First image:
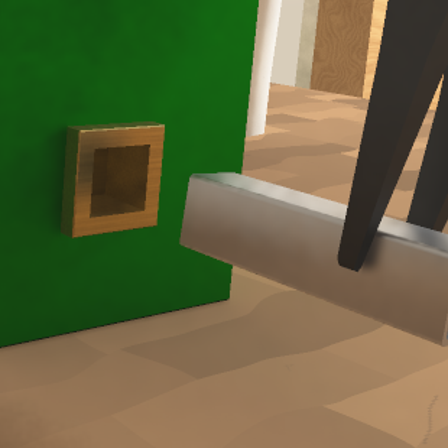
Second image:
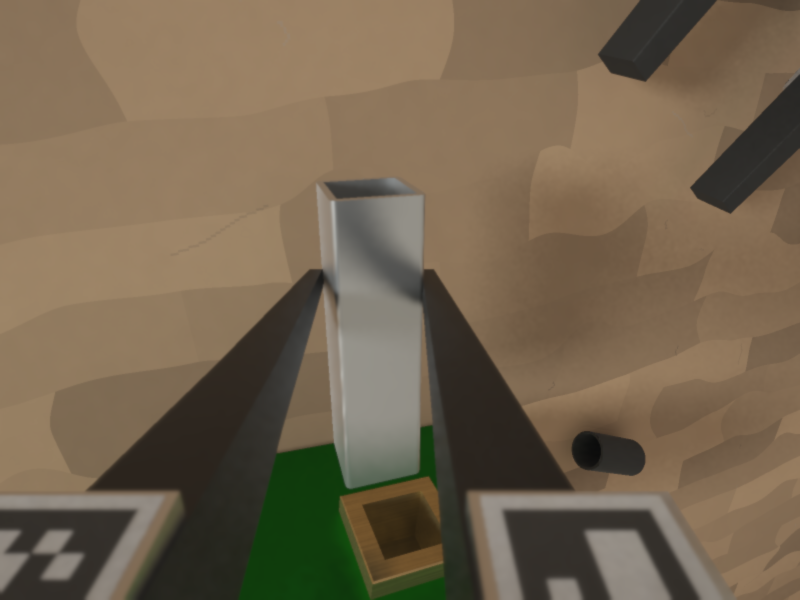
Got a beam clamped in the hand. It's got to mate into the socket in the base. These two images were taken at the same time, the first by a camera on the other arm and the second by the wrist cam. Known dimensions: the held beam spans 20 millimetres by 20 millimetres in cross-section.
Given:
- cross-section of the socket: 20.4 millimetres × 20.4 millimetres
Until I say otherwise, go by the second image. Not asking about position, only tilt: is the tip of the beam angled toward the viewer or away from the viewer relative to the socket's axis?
away
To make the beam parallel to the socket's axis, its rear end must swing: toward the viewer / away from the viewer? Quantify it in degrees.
away, 2 degrees
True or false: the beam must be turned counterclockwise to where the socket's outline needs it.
True
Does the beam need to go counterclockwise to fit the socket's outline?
Yes
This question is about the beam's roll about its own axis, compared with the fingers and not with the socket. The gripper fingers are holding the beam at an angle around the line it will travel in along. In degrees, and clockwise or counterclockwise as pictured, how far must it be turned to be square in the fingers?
17 degrees, clockwise
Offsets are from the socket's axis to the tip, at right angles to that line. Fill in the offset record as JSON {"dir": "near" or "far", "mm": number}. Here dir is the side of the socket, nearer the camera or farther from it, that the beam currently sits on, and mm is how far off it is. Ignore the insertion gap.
{"dir": "near", "mm": 3}
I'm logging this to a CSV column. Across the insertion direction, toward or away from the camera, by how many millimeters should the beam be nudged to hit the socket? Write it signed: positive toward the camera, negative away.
-3
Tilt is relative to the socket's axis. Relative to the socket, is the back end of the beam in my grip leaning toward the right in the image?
No
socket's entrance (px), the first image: (120, 180)
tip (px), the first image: (208, 208)
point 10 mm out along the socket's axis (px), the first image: (141, 188)
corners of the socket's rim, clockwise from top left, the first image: (94, 148), (150, 144), (144, 210), (89, 218)
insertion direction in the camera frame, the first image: [-0.55, -0.18, 0.82]
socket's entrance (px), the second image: (404, 522)
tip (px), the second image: (375, 454)
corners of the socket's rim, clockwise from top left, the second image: (361, 504), (421, 490), (449, 541), (384, 560)
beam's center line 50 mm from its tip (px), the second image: (370, 290)
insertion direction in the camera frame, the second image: [-0.10, 0.92, 0.38]
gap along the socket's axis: 26 mm
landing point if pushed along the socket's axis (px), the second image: (368, 524)
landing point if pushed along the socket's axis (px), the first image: (148, 185)
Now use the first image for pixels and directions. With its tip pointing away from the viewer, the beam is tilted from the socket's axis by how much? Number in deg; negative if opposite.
-6
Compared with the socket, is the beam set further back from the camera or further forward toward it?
Further back
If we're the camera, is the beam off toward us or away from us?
away from us
